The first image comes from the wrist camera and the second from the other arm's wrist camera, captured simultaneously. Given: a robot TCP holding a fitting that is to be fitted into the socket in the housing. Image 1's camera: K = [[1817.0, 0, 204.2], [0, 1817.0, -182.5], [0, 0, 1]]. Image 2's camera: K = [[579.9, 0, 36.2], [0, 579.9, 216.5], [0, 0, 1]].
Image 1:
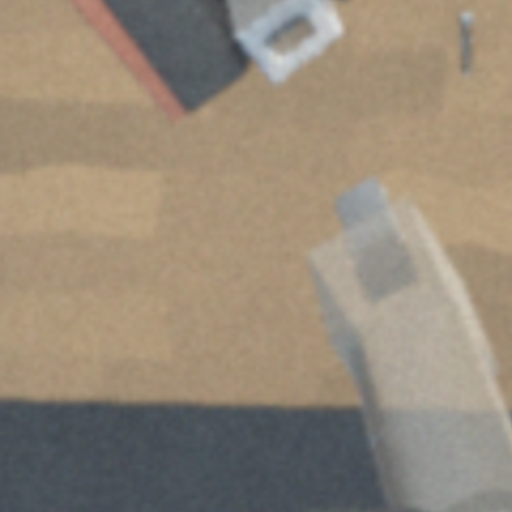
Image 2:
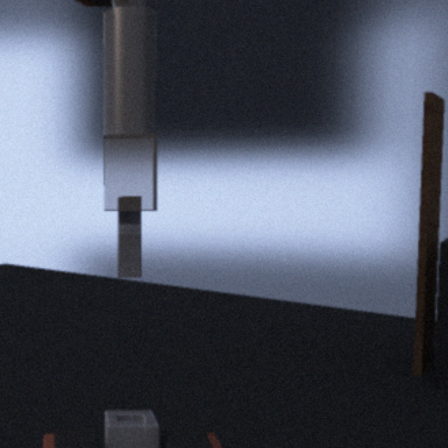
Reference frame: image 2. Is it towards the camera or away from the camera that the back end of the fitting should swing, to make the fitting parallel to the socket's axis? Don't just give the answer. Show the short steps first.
Tip at (129, 277)
50 mm back along its center line: (129, 46)
If it were straight, that would be at (129, 44)
The difference has a component of 1.8 px away from the camera
At about 1.0 px/mm, that's 1.8 / 1.0 = 1.8 mm
Its back end leans asin(1.8 / 50) = 2° that way, so its tip points towards the camera
=> Towards
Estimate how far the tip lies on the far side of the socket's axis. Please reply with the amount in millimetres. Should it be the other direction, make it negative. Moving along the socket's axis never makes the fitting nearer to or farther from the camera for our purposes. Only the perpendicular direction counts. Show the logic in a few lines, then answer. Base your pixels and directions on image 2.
Image 2: tip at (129, 277), socket at (130, 417)
Image 1: tip at (359, 196), socket at (290, 36)
Let g be the gap along the axis, d the offset away from image 2's camera, and s the offset to the right in image 2
s ≈ -0.2 mm
In image 2 it looks 29.0 mm out along the axis: 0.92 g + 0.4 d = 29.0
In image 1 it looks 17.4 mm out along the axis: 0.35 g + 0.92 d + 0.2 s = 17.4
Solving: g = 27.9 mm, d = 8.3 mm
=> 8.3
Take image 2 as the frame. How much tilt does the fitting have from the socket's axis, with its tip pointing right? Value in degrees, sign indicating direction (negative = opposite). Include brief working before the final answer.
Tip at (129, 277)
50 mm back along its center line: (129, 46)
If it were straight, that would be at (129, 44)
The difference has a component of 0.3 px right
At about 4.74 px/mm, that's 0.3 / 4.74 = 0.1 mm
Its back end leans asin(0.1 / 50) = 0° that way
=> 0
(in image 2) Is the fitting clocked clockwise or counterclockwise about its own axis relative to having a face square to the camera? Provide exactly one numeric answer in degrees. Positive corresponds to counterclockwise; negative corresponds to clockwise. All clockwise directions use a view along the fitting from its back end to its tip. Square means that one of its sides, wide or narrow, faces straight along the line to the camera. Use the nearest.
2
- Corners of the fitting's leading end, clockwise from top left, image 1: (332, 199), (375, 174), (387, 193), (344, 218)
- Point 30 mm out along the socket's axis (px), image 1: (320, 137)
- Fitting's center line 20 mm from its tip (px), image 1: (393, 294)
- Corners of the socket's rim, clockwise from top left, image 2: (115, 414), (143, 414), (146, 420), (117, 420)
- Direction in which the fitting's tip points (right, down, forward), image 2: [0.01, 1.00, 0.04]
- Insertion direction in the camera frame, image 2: [0.01, 1.00, 0.08]
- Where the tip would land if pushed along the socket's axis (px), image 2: (129, 401)
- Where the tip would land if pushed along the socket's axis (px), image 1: (326, 95)
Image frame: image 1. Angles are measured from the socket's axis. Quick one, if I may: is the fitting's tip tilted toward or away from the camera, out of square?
Toward
